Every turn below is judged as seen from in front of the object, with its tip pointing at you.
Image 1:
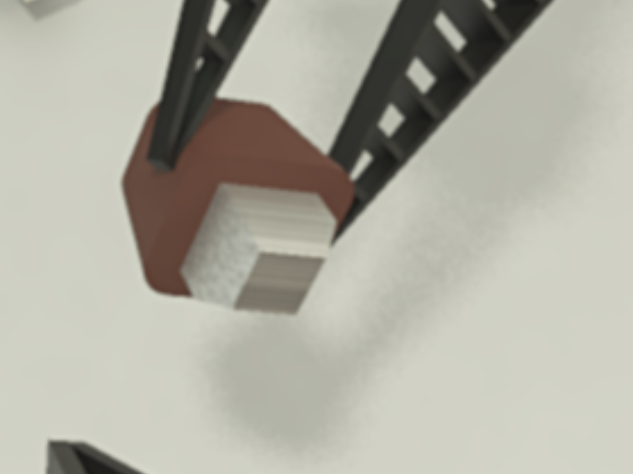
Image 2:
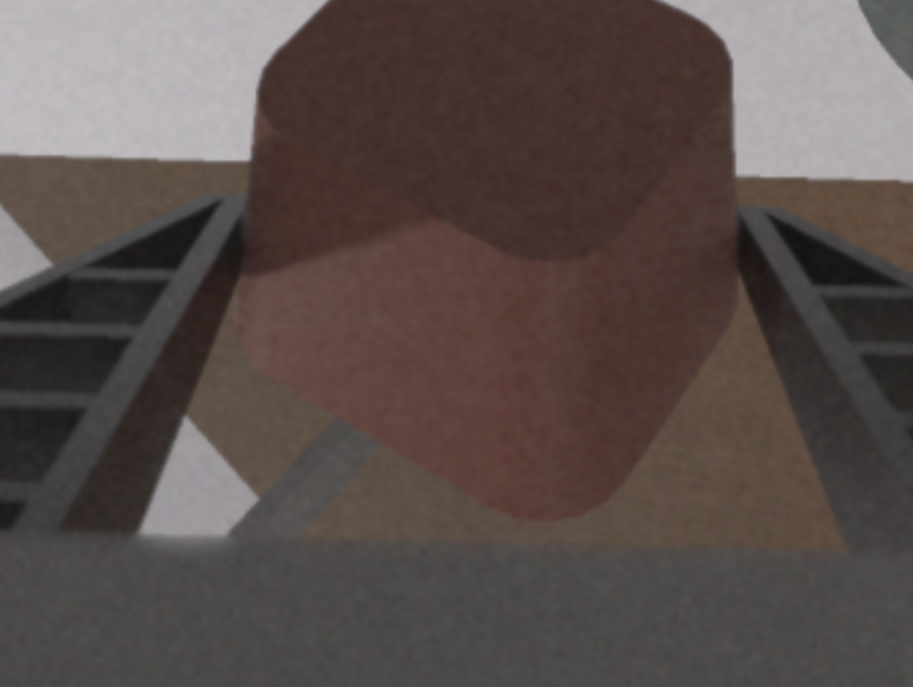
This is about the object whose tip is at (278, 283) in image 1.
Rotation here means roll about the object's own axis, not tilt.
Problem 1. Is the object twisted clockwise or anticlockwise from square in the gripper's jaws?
Anticlockwise
